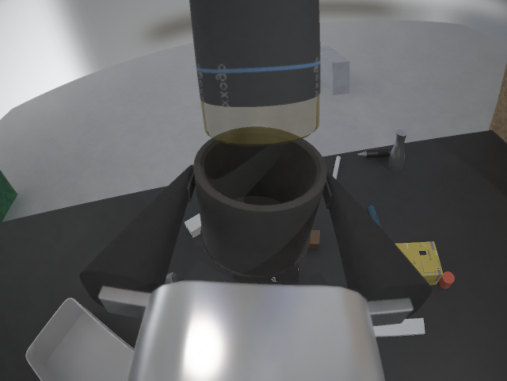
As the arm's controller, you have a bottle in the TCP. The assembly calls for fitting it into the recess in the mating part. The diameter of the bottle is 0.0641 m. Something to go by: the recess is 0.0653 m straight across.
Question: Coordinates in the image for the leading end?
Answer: (261, 125)
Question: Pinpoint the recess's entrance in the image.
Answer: (260, 161)
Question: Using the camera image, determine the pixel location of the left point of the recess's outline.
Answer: (204, 157)
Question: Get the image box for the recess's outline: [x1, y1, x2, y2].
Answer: [203, 130, 317, 202]
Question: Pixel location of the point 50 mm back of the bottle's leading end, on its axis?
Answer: (256, 35)
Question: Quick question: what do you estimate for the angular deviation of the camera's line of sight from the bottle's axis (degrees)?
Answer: 71.1°
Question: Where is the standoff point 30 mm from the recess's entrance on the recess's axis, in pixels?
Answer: (264, 114)
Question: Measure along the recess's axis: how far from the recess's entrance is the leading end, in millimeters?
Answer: 17.5 mm
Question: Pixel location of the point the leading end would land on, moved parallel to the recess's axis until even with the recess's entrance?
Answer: (260, 150)
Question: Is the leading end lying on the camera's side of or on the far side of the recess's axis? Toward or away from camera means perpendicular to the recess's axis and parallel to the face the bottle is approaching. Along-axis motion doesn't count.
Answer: far side
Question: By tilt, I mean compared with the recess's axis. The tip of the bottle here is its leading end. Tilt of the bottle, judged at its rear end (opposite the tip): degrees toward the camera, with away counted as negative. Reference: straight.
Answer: -11.6°
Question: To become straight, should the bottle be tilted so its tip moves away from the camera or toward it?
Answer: It should be tilted so its tip moves away from the camera.
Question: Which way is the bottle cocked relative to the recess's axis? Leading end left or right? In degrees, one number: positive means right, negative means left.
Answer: 6.6
